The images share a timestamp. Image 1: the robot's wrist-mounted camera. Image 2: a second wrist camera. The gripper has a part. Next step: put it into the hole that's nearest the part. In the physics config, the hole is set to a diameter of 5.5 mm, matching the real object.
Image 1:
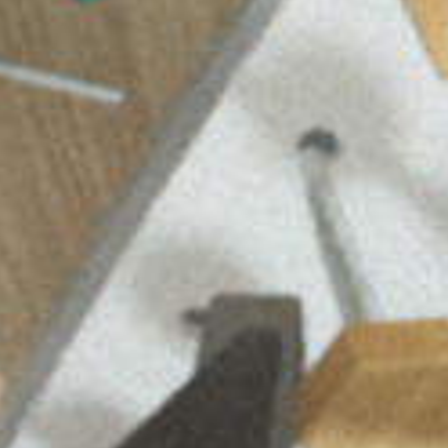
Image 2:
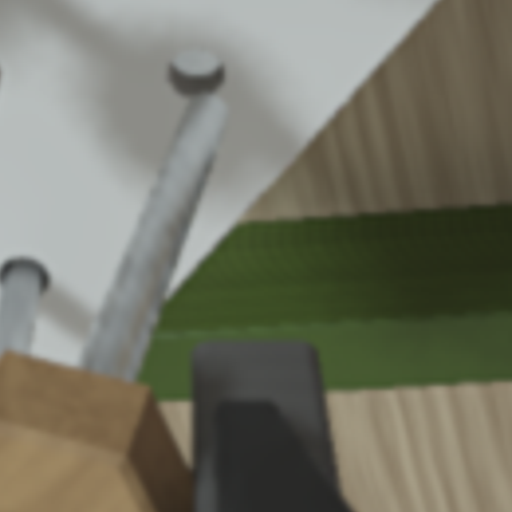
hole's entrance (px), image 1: [318, 148]
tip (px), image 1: [307, 161]
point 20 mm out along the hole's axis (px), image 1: [312, 219]
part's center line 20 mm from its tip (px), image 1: [338, 250]
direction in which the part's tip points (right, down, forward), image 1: [-0.24, -0.49, 0.84]
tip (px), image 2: [208, 111]
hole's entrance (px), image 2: [196, 74]
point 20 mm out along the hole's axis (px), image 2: [192, 215]
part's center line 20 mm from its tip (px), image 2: [156, 242]
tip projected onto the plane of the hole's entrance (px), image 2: [208, 79]
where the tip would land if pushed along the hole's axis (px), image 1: [308, 145]

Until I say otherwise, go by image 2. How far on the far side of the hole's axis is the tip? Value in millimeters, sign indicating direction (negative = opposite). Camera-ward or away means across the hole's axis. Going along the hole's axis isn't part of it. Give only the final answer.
0.5

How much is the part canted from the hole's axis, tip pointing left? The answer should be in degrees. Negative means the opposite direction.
-11

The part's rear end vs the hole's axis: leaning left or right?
left

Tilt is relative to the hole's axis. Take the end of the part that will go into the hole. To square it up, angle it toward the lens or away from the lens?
Toward the lens

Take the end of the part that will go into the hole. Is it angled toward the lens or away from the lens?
Away from the lens

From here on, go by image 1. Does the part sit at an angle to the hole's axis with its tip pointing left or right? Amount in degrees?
12 deg left

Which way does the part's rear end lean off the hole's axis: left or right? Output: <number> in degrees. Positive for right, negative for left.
12
